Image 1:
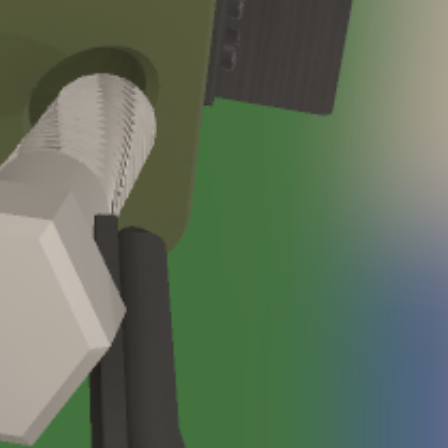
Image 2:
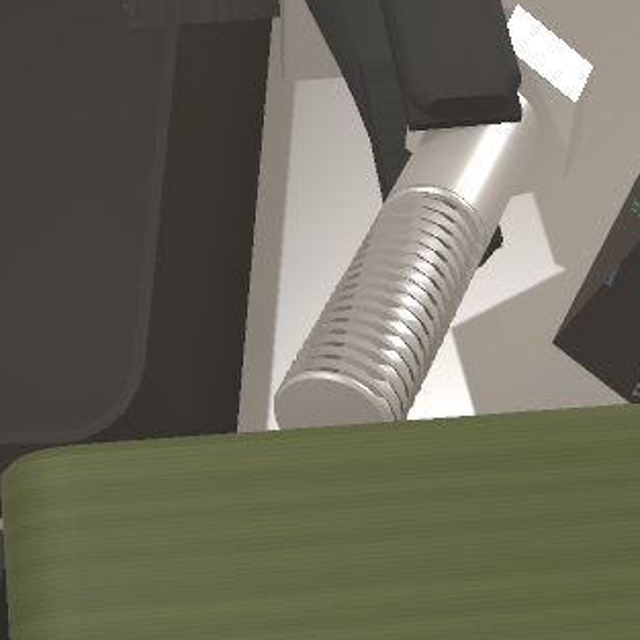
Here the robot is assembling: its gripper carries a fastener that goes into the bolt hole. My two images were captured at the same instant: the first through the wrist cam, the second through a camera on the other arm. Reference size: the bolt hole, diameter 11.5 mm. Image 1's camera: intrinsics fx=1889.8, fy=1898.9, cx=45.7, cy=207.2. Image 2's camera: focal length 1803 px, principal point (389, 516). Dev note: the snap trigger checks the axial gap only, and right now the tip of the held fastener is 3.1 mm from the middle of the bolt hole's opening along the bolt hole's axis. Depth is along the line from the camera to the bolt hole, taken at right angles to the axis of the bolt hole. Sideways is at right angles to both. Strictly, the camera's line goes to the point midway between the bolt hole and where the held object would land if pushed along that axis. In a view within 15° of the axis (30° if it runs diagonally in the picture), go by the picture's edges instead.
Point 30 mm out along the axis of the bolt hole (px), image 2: (298, 100)
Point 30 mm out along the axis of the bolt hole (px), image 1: (222, 337)
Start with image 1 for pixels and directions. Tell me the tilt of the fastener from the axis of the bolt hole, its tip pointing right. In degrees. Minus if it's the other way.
15
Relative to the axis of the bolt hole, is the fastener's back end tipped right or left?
Left
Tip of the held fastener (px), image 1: (103, 124)
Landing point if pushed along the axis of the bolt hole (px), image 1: (91, 103)
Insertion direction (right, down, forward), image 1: [-0.34, -0.66, 0.67]
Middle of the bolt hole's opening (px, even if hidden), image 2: (334, 463)
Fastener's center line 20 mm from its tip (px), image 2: (409, 275)
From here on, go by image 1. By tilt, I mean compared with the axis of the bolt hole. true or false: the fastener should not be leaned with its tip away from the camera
true
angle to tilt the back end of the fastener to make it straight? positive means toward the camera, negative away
-38°
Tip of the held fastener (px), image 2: (331, 424)
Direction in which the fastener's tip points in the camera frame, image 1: [0.19, -0.29, 0.94]
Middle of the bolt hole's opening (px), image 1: (91, 104)
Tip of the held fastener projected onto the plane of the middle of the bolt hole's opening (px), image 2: (335, 463)
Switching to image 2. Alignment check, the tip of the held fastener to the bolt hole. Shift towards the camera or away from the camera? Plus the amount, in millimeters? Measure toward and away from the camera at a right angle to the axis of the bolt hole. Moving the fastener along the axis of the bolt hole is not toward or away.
0 mm
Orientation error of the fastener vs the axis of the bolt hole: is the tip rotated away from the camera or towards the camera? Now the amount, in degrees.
35 degrees towards
